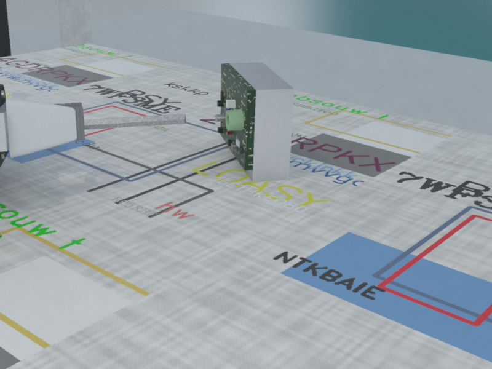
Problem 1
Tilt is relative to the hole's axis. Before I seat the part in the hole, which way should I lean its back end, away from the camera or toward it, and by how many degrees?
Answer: Toward the camera, by 14 degrees.
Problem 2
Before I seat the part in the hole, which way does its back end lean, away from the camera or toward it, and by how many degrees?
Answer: Away from the camera, by 14 degrees.
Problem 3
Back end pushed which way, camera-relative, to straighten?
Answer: Toward the camera.
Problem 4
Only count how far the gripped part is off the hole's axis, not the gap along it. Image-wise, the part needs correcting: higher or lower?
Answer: Lower
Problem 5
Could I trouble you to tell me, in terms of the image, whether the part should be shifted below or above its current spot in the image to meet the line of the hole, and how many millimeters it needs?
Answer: Below, 2 mm
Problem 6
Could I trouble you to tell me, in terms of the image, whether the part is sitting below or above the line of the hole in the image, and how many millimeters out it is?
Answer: Above, 2 mm
